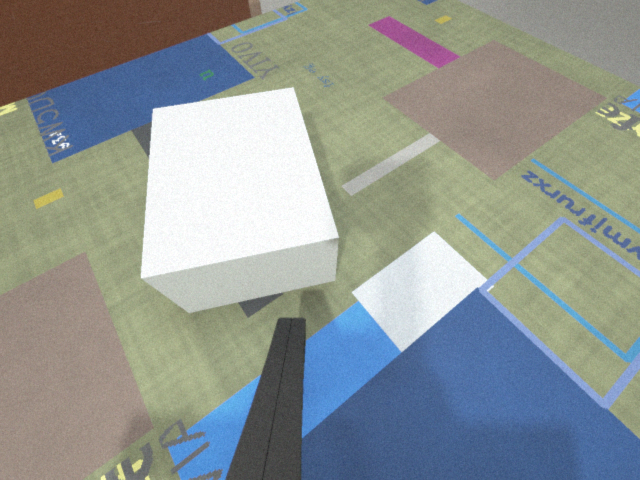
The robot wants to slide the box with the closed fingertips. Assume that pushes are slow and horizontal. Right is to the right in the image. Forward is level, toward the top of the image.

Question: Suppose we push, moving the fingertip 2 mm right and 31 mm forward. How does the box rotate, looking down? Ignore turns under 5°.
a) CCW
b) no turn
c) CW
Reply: a

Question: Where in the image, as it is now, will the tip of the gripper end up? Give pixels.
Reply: (302, 236)

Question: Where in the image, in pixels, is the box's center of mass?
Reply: (243, 194)

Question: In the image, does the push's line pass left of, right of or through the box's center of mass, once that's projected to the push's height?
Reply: Right of it

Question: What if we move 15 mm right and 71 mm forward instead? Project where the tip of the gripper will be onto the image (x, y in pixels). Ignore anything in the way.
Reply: (334, 155)
